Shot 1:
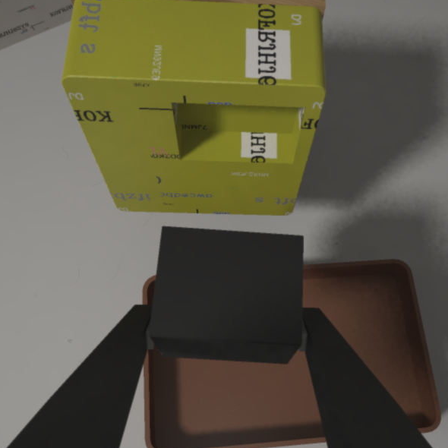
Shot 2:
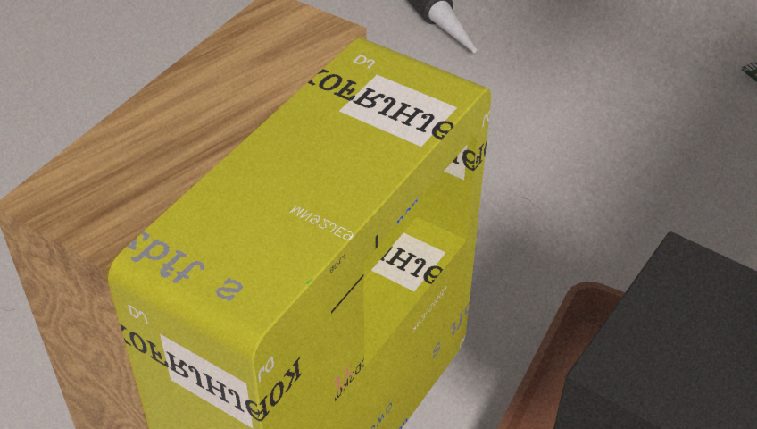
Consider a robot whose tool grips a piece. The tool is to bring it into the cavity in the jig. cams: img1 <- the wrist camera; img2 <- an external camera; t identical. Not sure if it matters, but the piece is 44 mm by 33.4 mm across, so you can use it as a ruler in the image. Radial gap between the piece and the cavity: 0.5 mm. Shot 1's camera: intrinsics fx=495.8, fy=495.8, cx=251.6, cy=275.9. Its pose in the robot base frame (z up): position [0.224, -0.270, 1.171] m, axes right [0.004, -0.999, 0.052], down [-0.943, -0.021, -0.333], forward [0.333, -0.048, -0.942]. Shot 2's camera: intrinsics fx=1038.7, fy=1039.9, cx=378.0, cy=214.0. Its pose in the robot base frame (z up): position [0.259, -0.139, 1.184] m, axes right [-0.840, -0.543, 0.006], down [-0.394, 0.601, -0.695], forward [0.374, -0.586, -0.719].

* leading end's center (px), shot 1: [232, 250]
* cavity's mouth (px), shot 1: [237, 135]
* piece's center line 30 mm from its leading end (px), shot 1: [226, 336]
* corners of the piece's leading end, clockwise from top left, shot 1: [163, 225], [302, 235], [289, 270], [173, 263]
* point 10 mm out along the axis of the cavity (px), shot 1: [237, 159]
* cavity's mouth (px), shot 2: [421, 250]
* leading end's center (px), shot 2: [605, 351]
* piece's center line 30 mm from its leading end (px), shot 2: [747, 425]
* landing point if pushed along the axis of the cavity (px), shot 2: [418, 260]
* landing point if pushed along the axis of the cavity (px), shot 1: [234, 139]
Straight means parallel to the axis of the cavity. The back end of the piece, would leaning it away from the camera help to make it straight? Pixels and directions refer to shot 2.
Yes
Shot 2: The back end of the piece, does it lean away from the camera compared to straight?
No
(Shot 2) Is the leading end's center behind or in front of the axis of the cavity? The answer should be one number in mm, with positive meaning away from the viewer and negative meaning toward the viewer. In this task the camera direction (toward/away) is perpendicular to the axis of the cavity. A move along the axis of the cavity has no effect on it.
1
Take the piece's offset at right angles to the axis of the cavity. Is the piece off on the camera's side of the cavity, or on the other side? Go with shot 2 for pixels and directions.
the other side
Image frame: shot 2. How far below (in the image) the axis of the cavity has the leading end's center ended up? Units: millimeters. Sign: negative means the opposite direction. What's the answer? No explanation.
2
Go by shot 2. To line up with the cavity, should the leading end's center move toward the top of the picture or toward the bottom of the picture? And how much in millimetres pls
up, 2 mm
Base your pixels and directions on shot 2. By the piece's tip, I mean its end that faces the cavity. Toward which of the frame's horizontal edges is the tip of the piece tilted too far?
Toward the top edge
